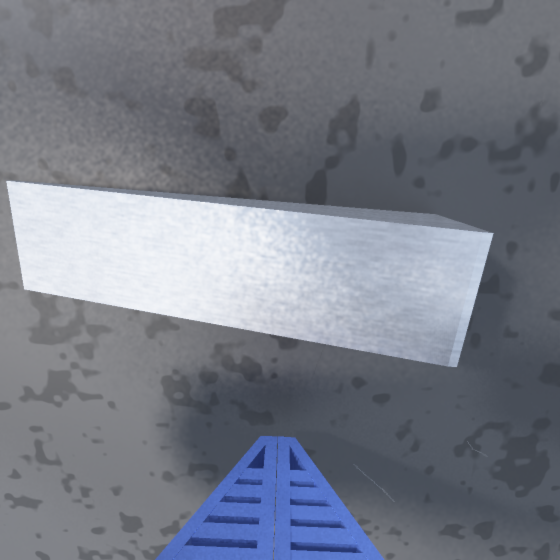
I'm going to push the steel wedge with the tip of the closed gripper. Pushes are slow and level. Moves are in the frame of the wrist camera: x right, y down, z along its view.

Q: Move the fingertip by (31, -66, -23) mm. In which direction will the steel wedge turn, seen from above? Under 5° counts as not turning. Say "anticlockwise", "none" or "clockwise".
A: anticlockwise

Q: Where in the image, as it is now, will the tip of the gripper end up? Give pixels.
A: (409, 217)

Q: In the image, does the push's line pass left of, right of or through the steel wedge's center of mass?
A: Right of it
